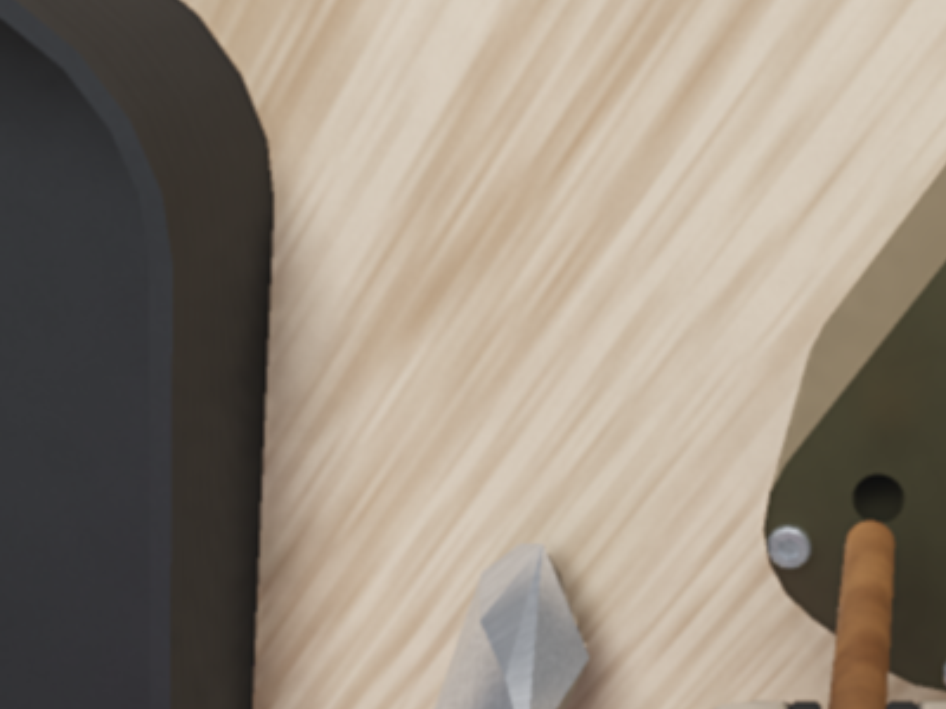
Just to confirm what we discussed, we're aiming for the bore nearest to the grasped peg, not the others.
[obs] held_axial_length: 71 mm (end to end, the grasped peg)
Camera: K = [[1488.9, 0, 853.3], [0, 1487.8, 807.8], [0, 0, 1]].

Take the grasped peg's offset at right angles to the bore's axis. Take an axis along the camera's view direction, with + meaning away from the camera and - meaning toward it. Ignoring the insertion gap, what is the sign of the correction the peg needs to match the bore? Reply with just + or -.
+

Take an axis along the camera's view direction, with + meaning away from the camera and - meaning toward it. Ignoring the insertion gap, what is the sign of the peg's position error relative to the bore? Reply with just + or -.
-

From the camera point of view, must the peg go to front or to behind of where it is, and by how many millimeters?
To behind, 1 mm
